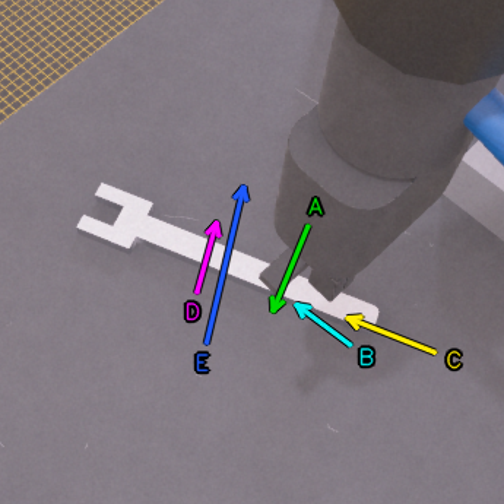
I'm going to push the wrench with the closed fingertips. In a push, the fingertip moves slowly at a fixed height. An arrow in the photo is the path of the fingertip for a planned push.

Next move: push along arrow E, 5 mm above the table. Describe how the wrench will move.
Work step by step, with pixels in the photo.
The push goes from (206, 343) to (243, 187).
In the photo, it goes mostly up.
The center of mass is at (214, 258).
The push's line passes right of the center of mass.
Pushing up, right of the center of mass, turns it counterclockwise.
Answer: It slides, and turns counterclockwise by about 45° (seen from above).
